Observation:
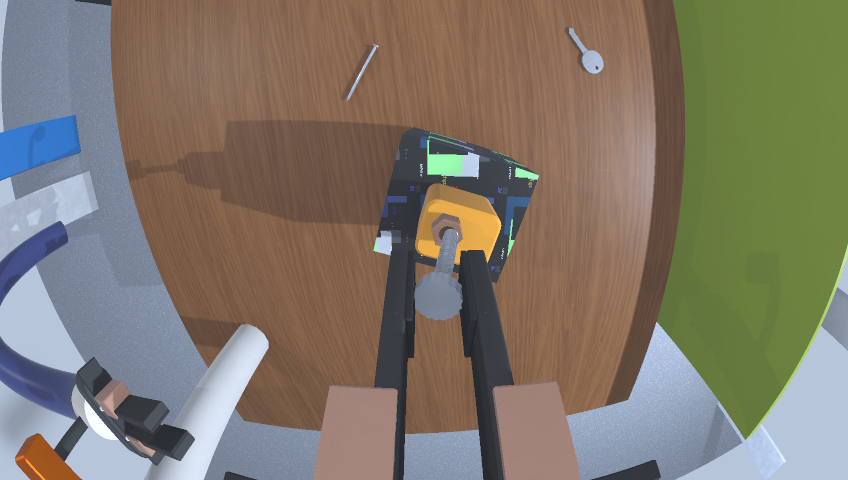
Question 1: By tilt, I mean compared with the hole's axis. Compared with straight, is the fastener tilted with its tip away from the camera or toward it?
It's tilted with its tip toward the camera.
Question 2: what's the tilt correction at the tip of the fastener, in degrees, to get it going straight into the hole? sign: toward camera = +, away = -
-4°
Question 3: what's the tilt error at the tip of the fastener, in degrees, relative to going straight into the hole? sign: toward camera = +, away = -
+4°
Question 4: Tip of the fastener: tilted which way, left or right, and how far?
8° to the right
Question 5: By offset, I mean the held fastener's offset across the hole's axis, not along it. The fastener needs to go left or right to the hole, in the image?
Left
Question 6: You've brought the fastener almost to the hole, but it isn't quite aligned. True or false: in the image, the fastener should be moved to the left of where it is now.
True
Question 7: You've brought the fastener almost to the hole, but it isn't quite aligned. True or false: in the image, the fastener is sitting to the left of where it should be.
False
